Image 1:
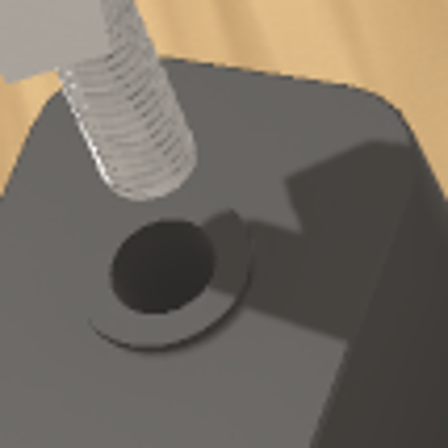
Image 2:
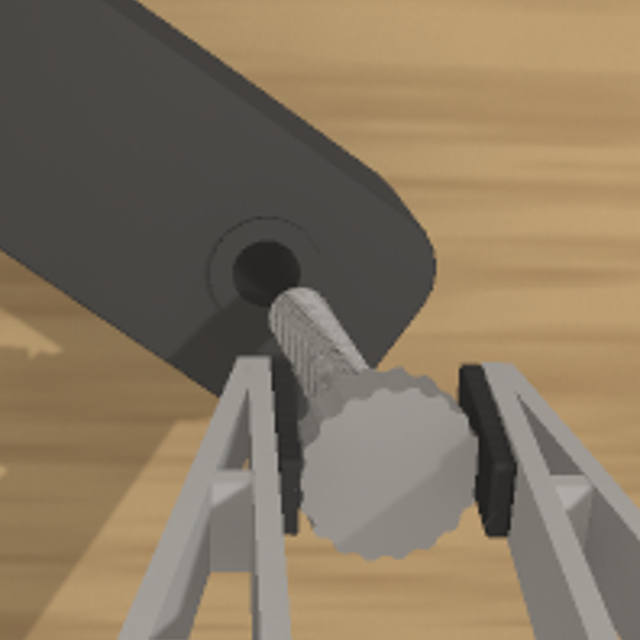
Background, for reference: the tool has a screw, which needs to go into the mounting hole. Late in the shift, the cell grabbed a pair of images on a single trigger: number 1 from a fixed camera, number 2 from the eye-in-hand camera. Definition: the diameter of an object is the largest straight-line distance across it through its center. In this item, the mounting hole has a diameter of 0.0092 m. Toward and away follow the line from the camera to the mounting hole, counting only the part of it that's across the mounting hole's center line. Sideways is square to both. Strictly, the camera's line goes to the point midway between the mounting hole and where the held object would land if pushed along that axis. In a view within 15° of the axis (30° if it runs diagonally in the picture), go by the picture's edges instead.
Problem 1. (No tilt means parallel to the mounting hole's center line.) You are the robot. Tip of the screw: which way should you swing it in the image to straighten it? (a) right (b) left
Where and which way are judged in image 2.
a

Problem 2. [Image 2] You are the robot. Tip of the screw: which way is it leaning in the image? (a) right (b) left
b

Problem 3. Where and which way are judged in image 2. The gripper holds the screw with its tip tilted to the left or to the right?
The tip is tilted to the left.

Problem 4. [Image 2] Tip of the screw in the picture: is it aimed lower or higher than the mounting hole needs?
higher

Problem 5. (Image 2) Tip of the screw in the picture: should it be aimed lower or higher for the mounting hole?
lower

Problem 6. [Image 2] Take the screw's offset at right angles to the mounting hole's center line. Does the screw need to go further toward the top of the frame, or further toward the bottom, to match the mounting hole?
Further toward the top

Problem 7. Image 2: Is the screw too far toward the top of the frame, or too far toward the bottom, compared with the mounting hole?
Too far toward the bottom

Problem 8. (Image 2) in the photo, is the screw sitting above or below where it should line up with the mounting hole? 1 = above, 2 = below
2

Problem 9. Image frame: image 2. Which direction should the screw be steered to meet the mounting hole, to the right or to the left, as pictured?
It should be steered to the left.

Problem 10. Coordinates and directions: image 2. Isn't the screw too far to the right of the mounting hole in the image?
Yes

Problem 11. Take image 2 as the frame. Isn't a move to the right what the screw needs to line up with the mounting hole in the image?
No
